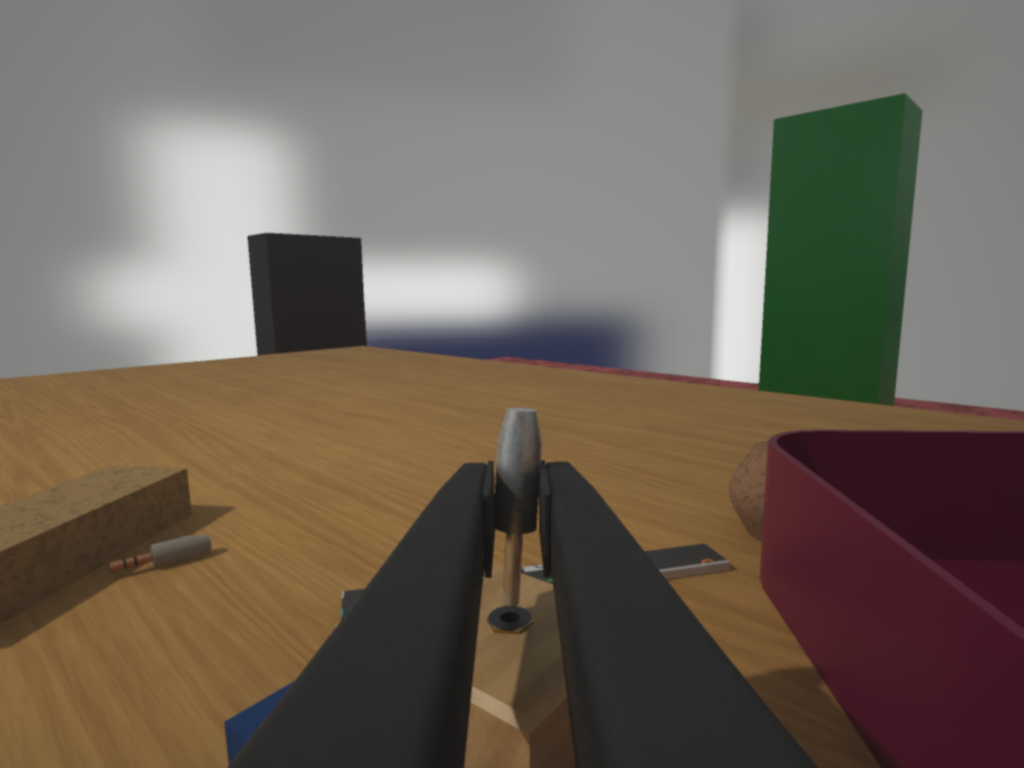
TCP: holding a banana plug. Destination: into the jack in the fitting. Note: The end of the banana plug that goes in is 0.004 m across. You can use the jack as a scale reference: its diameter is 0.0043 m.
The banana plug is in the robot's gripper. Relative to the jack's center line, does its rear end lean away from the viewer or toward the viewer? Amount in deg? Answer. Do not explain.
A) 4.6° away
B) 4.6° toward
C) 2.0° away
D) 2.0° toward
A
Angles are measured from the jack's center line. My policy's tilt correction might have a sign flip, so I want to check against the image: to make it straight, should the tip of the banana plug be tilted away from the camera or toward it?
The tip should be tilted away from the camera.
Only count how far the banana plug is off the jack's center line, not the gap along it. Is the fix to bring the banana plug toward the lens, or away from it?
Toward the lens, 2.5 mm.
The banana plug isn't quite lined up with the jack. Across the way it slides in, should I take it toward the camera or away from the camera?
toward
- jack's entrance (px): (509, 617)
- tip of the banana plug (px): (510, 604)
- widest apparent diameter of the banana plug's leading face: 12 px
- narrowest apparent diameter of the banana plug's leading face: 6 px
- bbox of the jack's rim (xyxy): [500, 612, 519, 622]
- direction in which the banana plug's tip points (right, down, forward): [-0.06, 0.99, 0.08]
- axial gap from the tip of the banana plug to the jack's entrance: 1.6 mm
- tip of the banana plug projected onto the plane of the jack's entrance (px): (510, 611)
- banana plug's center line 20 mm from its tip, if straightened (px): (509, 520)
